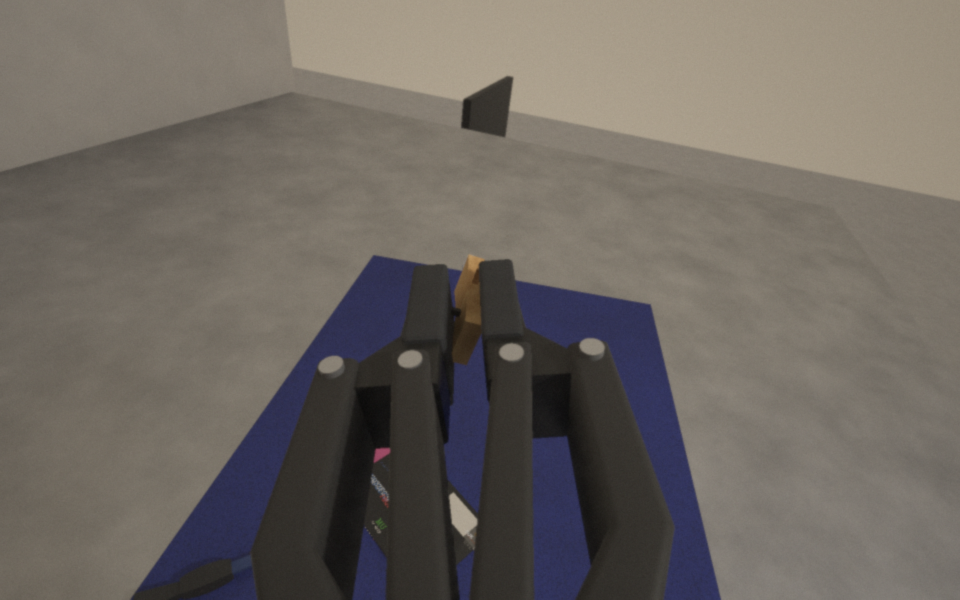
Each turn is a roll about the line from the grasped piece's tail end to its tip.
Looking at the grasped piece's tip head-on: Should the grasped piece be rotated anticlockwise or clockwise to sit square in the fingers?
Clockwise
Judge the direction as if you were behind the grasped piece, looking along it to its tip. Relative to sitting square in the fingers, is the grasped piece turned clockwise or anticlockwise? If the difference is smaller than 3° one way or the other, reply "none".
Clockwise
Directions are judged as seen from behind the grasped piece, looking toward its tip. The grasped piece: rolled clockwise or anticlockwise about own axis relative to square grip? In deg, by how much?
Clockwise, 23.1°
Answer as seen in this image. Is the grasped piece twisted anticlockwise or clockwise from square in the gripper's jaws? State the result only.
Clockwise
